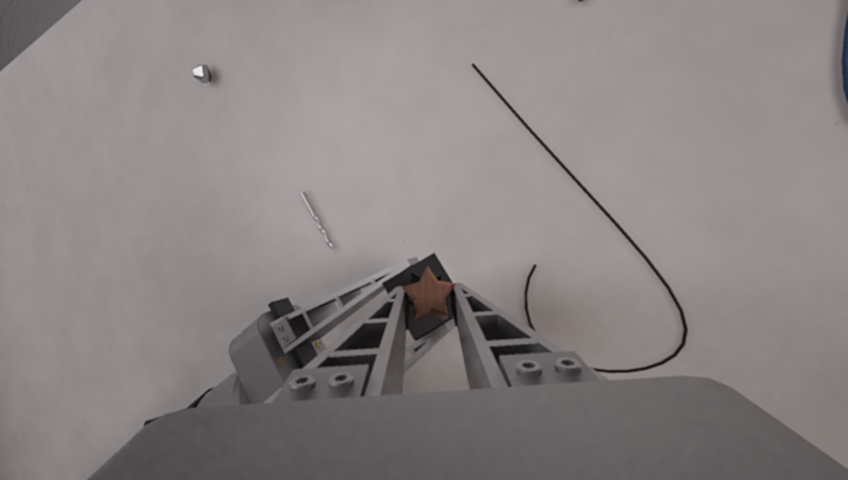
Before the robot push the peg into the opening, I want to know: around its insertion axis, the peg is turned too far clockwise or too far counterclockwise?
Too far clockwise
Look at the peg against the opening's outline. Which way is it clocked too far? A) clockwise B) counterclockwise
A
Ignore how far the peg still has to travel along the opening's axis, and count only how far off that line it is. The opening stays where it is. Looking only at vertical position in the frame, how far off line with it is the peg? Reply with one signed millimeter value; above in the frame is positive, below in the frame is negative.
-6 mm
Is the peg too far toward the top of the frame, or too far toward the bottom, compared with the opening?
Too far toward the bottom
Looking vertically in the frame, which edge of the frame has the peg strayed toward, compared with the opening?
The bottom edge
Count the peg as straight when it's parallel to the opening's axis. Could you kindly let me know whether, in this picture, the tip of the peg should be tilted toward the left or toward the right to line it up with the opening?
The tip should be tilted toward the left.
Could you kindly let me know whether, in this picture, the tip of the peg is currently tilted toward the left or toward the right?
The tip is tilted toward the right.
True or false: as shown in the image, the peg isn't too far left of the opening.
True
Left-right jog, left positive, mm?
3 mm
